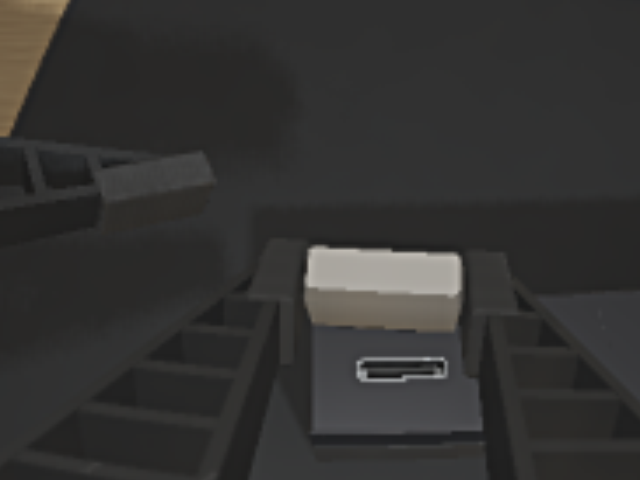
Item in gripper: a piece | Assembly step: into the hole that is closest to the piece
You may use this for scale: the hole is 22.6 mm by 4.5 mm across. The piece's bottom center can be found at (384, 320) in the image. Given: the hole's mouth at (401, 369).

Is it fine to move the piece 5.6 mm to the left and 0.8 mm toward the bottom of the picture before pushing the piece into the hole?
No. That move goes the wrong way. Turn the piece 5° anticlockwise, as seen from its top. Shift the piece 5.6 mm to the right and 0.8 mm toward the bottom of the picture. Then guide it straight in.

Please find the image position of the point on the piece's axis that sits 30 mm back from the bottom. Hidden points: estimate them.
(383, 271)

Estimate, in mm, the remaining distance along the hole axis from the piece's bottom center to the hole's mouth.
Hard to tell from nearly end-on: about 27 to 48 mm. A side view would settle it.

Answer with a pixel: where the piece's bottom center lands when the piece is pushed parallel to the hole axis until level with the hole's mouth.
(379, 366)

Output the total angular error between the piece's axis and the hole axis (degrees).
2°
